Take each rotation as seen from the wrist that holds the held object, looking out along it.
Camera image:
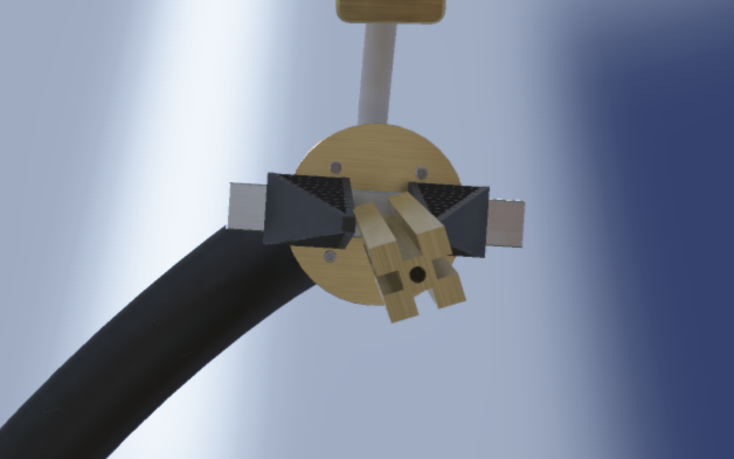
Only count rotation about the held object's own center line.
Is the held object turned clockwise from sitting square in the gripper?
Yes
